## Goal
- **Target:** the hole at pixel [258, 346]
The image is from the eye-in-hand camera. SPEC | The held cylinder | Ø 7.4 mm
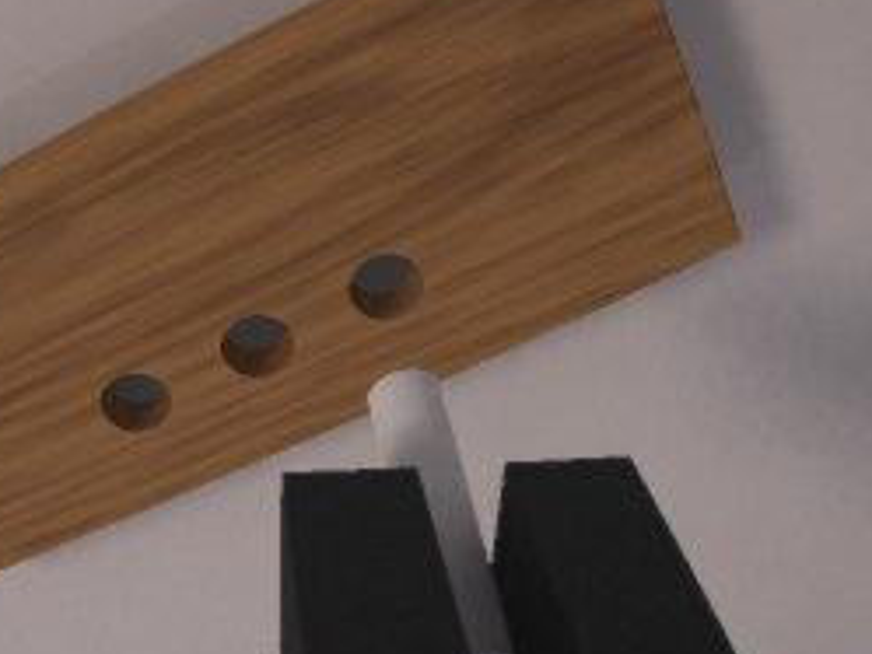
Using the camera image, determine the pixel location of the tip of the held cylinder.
(404, 392)
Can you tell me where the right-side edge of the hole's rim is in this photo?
(294, 340)
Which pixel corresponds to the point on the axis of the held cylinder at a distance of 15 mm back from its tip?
(436, 518)
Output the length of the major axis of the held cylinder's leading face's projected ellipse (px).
73
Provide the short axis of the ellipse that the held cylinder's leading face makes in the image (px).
43
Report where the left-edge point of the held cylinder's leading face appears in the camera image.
(368, 399)
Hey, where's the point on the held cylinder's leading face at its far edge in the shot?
(405, 414)
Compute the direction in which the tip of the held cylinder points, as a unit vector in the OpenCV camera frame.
[-0.11, -0.75, 0.66]
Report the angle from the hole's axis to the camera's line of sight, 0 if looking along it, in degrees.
33
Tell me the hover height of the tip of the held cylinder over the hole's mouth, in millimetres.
30.7
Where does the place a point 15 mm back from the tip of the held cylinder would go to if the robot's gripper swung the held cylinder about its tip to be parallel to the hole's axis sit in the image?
(428, 488)
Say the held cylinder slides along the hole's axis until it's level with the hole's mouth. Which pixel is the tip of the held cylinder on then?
(366, 247)
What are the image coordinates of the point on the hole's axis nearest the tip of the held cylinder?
(271, 503)
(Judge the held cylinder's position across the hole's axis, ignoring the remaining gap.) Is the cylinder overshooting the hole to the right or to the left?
right
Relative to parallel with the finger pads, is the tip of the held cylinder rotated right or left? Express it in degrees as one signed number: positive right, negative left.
-4
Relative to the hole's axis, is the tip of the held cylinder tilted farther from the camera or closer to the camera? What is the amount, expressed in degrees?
17° closer
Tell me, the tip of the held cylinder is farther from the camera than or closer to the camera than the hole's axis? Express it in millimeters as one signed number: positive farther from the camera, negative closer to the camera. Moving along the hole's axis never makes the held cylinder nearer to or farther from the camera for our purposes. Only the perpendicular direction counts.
-11.7
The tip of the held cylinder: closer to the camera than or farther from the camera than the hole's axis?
Closer
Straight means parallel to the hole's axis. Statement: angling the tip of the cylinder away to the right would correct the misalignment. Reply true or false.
true
